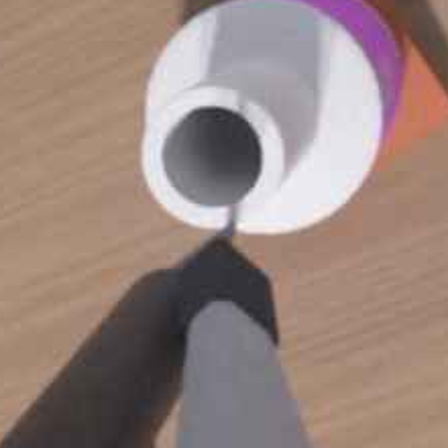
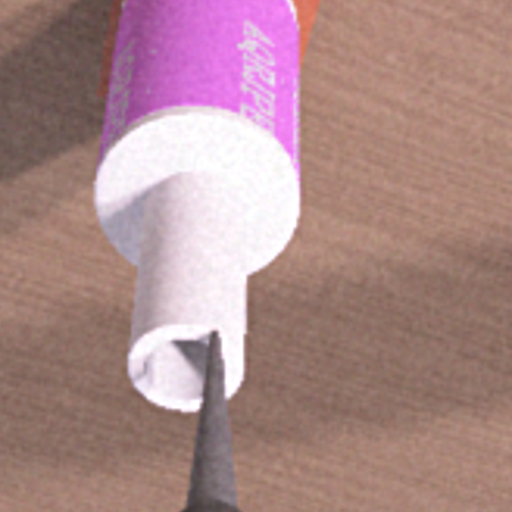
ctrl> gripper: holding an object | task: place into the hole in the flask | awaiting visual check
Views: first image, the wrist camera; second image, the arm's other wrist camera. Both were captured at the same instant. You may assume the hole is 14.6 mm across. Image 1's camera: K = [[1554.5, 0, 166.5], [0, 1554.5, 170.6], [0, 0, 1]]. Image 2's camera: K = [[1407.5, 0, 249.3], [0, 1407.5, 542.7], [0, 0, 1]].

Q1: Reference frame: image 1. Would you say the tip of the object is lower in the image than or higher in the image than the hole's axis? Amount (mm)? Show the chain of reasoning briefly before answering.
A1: Tip at [231, 227], hole at [212, 156]
Gap along the axis ≈ 0.2 mm
Pushed straight in, it lands at [231, 227]
Its miss has a component of 69.4 px down in the image
Scale that way ≈ 7.06 px/mm
Offset = 69.4 / 7.06 = 9.8 mm
Answer: Lower, 9.8 mm
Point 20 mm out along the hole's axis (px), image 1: [184, 179]
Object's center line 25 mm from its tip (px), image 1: [200, 271]
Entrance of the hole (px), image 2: [185, 370]
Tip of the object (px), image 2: [215, 333]
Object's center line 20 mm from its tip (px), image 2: [213, 413]
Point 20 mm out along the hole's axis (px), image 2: [179, 452]
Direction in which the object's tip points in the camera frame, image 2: [0.00, -0.74, 0.67]
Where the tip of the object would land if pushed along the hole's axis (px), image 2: [215, 332]
